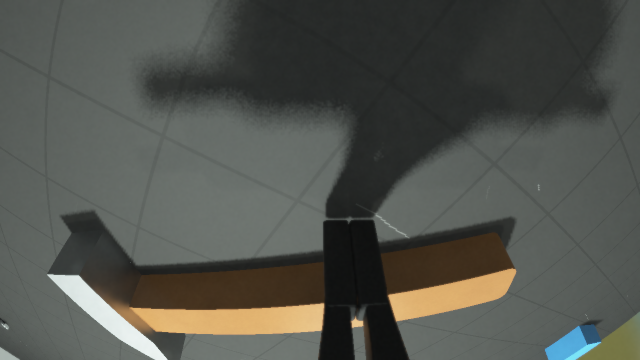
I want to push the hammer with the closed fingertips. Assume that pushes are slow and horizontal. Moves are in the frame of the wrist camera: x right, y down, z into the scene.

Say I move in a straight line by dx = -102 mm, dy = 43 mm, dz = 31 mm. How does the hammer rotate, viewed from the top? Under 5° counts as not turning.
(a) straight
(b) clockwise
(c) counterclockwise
b

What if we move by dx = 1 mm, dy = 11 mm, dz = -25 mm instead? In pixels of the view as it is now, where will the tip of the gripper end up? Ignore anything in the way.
(359, 284)
